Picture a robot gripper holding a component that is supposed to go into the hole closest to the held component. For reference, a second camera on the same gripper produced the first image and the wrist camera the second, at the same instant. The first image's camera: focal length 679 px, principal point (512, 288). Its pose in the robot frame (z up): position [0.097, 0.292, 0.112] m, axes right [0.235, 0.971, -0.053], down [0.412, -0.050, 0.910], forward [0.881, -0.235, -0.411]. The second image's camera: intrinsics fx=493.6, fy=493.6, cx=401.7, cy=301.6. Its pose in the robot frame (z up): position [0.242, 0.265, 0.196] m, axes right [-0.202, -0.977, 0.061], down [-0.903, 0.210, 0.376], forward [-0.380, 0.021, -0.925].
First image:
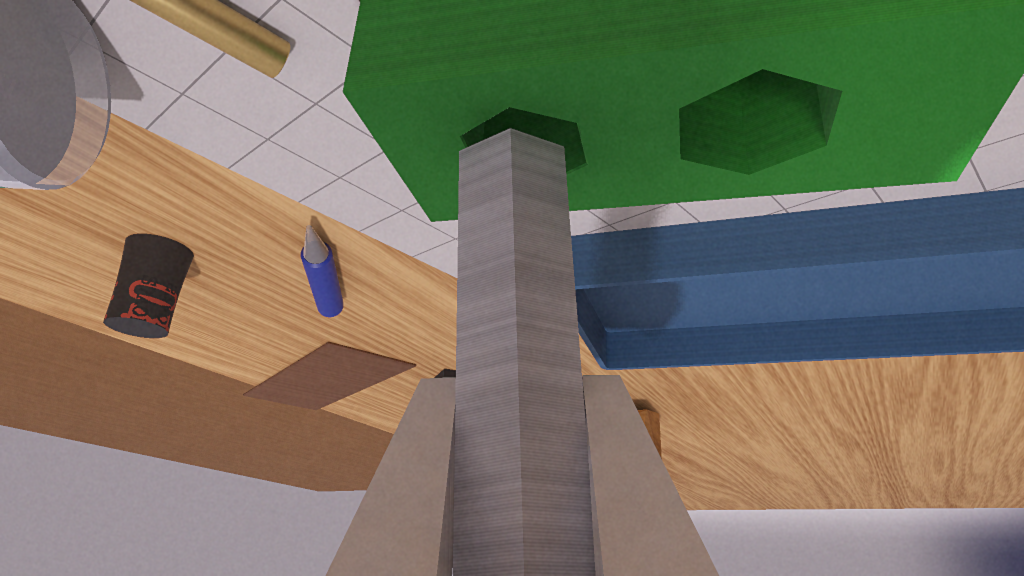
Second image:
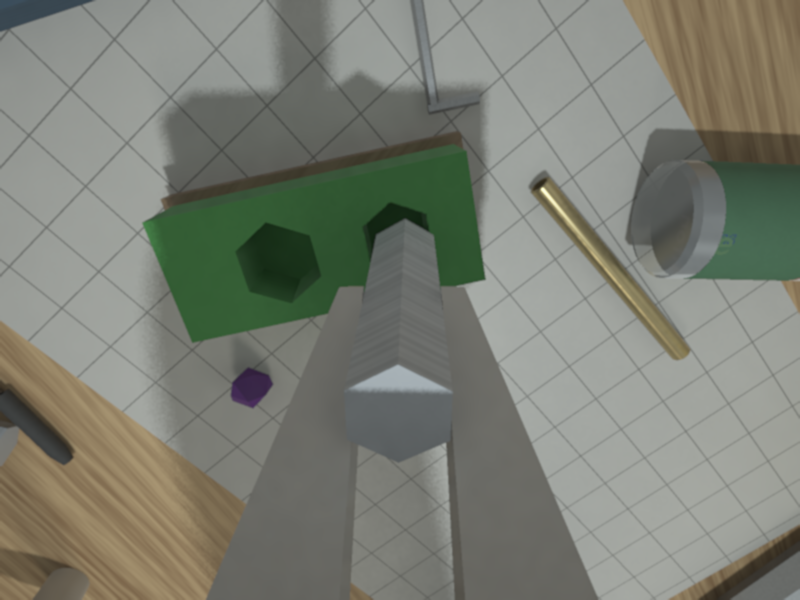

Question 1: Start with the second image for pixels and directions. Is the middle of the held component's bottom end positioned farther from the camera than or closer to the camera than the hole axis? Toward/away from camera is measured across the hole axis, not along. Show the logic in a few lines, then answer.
The second image: leading end at (404, 250), hole at (397, 238)
The first image: leading end at (512, 167), hole at (525, 150)
Let g be the gap along the axis, d the offset away from the second image's camera, and s the offset to the right in the second image
s ≈ 1.5 mm
In the second image it looks 4.3 mm out along the axis: 0.26 g + 0.97 d - 0.02 s = 4.3
In the first image it looks 3.1 mm out along the axis: 0.81 g - 0.57 d + 0.15 s = 3.1
Solving: g = 5.6 mm, d = 3.0 mm
Final answer: farther

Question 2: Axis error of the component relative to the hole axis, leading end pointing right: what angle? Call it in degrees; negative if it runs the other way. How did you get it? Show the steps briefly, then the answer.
Leading end at (404, 250)
50 mm back along its center line: (402, 323)
If it were straight, that would be at (419, 311)
The difference has a component of 19.6 px left
At about 4.32 px/mm, that's 19.6 / 4.32 = 4.5 mm
Its rear end leans asin(4.5 / 50) = 5° that way, so its leading end points right
Final answer: 5

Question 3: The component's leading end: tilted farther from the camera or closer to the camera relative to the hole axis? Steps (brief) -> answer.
If it were straight, the component would be seen about 17° from end-on
It's seen about 20° from end-on
Its rear end leans 20 - 17 = 3° farther from the camera, so its leading end points closer to the camera
Final answer: closer

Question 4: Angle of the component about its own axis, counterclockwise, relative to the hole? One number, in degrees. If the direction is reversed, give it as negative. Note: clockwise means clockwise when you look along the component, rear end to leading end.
-12

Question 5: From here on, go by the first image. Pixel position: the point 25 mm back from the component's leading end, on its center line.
(516, 290)

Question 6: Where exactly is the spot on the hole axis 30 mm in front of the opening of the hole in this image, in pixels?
(517, 298)

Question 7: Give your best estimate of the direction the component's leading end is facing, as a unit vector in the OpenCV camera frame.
[-0.02, -0.88, 0.47]

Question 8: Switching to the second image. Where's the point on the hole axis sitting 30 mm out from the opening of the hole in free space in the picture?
(403, 266)

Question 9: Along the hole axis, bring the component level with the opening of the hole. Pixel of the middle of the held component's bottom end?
(403, 245)

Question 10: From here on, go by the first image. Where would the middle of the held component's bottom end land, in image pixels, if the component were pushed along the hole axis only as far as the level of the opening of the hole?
(514, 142)

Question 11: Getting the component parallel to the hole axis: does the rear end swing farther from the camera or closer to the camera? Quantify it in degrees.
4 degrees farther
